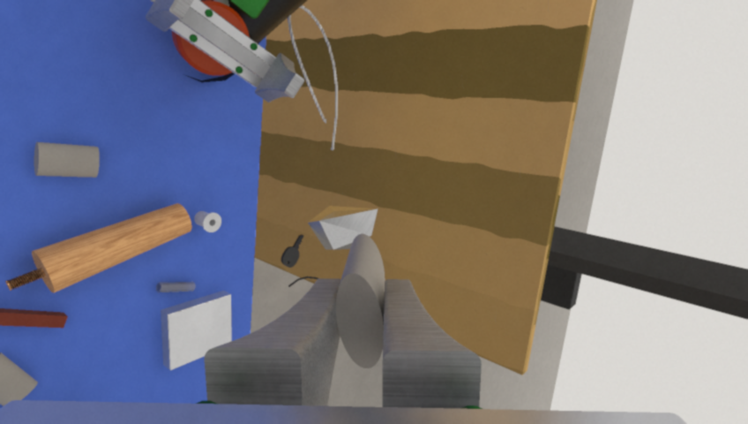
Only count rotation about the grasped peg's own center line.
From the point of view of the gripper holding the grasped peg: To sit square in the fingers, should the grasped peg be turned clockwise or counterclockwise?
clockwise

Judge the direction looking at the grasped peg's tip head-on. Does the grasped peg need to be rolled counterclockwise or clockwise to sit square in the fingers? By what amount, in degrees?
counterclockwise, 9°

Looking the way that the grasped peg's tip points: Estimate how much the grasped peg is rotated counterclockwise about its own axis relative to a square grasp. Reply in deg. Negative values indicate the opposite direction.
9

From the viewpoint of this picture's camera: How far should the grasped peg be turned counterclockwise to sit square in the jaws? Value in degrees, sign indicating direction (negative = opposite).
-9
